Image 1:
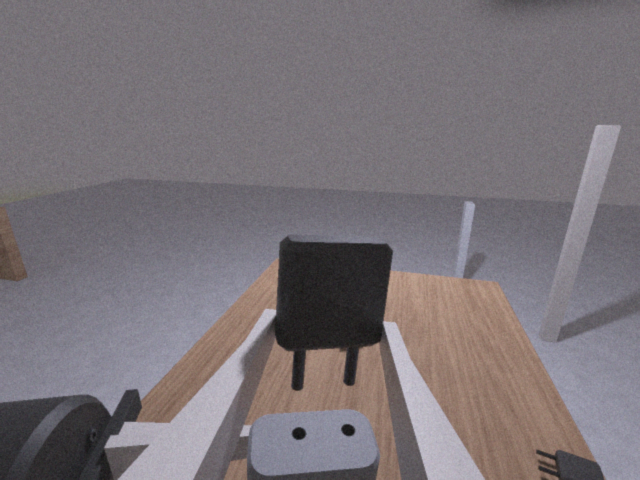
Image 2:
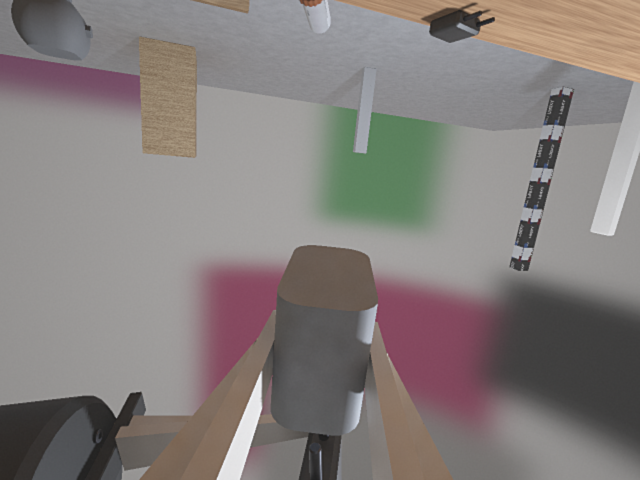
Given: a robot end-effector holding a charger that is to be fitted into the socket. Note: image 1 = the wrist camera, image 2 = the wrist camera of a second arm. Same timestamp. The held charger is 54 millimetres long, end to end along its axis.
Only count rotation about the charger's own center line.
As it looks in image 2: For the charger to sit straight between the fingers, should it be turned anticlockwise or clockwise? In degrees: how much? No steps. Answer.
18 degrees anticlockwise
